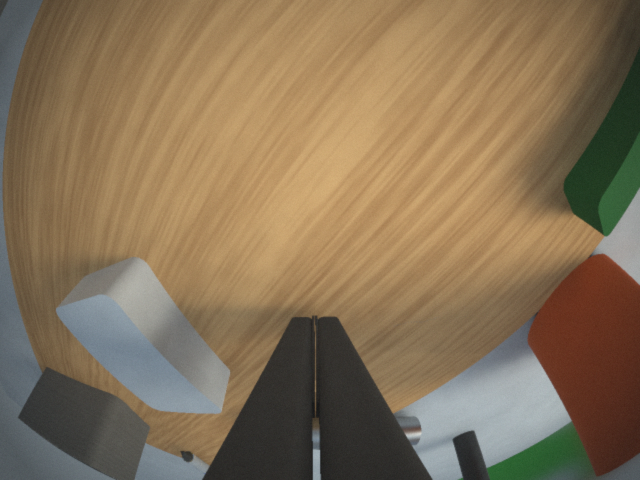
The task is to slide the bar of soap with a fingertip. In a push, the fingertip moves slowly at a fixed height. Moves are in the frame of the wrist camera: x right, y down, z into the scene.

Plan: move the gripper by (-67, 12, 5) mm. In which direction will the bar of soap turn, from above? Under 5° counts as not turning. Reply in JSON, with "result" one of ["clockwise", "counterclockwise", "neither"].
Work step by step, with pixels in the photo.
The push goes from (314, 326) to (163, 337).
In the photo, it goes mostly left.
The center of mass is at (144, 349). Projected to the push's height, it's at (149, 341).
The push's line passes through the center of mass.
Pushing left, through the center of mass, slides it with almost no turn.
Answer: {"result": "neither"}

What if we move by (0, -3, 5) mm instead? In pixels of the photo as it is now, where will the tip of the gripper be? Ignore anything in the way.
(315, 315)

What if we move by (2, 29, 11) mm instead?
(320, 380)

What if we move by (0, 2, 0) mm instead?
(314, 330)

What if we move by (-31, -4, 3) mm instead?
(235, 309)

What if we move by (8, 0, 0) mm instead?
(337, 325)
